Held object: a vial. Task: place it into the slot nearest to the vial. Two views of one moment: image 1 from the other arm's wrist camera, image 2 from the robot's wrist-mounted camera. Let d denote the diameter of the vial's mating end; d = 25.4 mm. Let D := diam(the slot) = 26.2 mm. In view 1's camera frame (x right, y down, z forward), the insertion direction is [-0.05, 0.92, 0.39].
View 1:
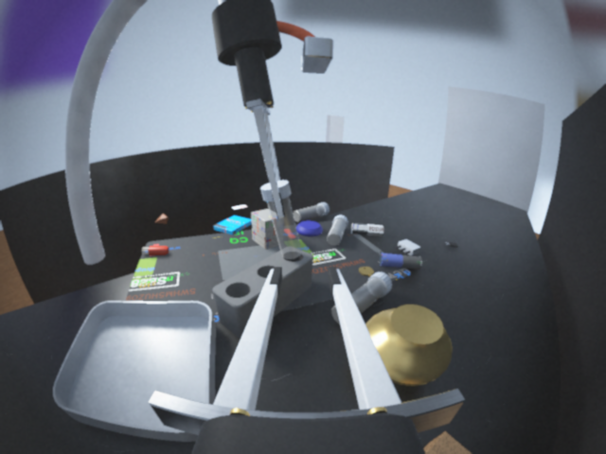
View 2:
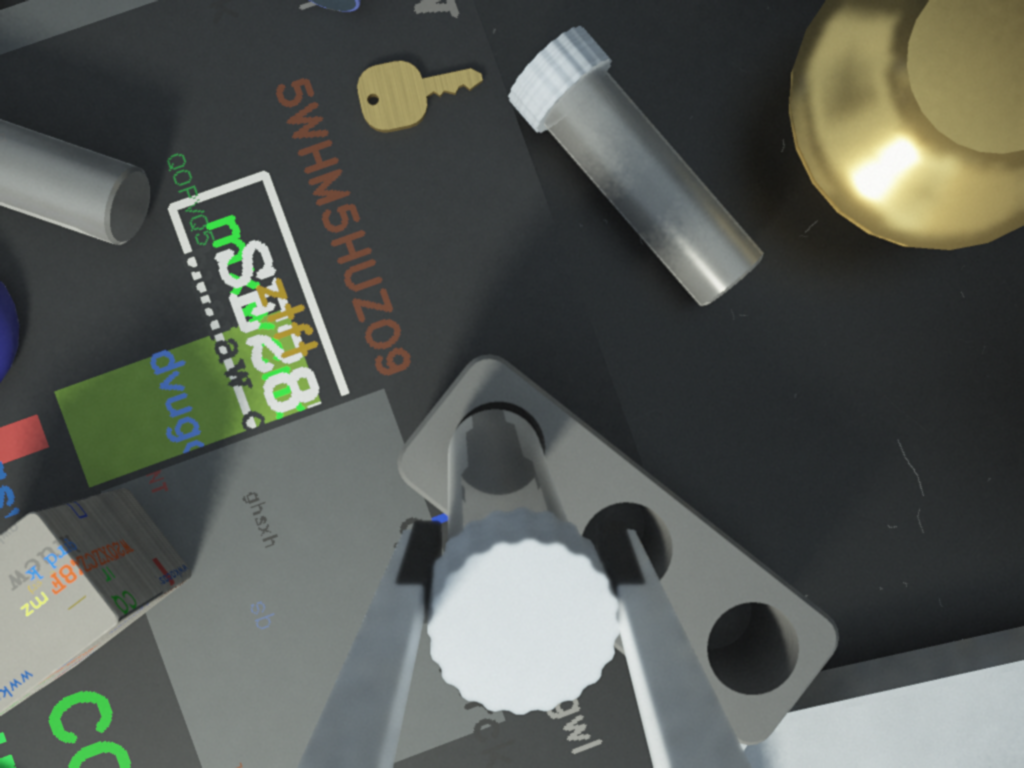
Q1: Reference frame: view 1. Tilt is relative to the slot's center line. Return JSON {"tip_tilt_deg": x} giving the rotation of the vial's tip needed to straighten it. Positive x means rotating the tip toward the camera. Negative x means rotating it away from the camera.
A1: {"tip_tilt_deg": 3}

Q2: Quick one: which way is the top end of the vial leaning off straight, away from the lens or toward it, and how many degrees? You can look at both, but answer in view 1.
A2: Toward the lens, 3°

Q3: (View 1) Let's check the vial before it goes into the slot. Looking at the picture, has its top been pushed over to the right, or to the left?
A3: Left

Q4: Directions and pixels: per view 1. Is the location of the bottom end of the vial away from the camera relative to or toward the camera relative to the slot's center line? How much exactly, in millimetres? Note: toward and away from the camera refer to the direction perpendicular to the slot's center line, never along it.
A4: Away, 1.2 mm

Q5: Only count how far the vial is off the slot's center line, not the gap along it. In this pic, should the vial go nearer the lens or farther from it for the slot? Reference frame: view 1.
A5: Nearer
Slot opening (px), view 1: (293, 256)
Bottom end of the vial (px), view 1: (292, 253)
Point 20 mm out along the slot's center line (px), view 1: (293, 242)
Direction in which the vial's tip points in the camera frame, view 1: [0.19, 0.88, 0.43]
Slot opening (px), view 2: (498, 448)
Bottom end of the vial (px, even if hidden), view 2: (494, 452)
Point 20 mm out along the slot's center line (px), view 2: (499, 453)
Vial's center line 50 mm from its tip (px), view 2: (507, 526)
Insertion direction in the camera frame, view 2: [-0.03, 0.01, 1.00]
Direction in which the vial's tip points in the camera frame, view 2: [-0.08, -0.23, 0.97]
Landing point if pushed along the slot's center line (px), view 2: (494, 452)
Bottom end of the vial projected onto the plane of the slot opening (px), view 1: (292, 256)

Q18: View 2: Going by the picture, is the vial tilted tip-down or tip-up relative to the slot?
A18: tip-up

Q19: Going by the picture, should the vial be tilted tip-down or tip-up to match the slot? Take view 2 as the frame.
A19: tip-down
